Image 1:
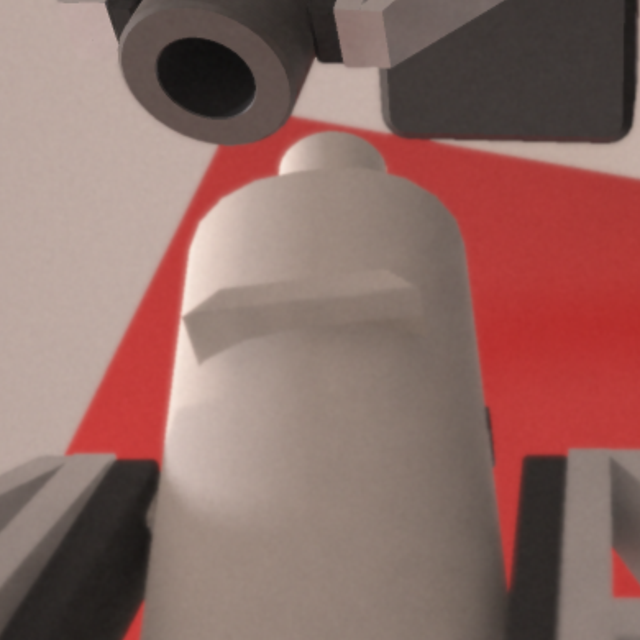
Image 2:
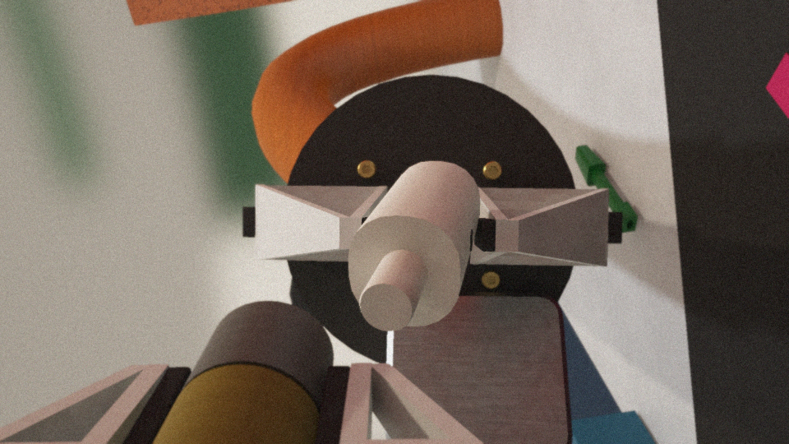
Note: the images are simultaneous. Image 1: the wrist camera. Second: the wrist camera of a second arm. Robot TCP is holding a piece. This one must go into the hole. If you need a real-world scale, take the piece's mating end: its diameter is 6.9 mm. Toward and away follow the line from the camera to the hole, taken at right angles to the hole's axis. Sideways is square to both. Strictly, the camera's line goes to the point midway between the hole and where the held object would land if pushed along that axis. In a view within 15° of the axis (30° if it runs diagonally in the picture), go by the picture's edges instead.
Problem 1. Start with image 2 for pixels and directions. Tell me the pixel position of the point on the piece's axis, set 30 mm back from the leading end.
[428, 223]
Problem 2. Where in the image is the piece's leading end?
[385, 307]
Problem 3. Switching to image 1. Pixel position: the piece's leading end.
[333, 170]
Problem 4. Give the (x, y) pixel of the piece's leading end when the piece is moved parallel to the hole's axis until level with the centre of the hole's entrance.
[365, 81]
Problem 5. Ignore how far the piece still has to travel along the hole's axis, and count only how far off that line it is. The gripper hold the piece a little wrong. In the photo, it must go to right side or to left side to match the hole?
Left side
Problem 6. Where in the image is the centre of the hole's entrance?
[206, 79]
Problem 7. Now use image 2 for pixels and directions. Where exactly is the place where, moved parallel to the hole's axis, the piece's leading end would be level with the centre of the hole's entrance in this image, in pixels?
[384, 354]
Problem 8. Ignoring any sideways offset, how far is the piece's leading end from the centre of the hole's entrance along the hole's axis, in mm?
10 mm
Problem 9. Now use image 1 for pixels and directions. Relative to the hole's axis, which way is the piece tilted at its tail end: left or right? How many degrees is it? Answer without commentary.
Right, 11°
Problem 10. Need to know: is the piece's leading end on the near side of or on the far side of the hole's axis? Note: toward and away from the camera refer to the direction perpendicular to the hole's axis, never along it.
Near side
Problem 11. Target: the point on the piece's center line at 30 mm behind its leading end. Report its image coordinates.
[335, 570]
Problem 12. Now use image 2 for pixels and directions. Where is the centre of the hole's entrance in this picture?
[273, 353]
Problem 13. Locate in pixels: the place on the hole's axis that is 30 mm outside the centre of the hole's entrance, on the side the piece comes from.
[310, 244]
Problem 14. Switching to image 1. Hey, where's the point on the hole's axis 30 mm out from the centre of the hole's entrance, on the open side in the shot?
[35, 401]
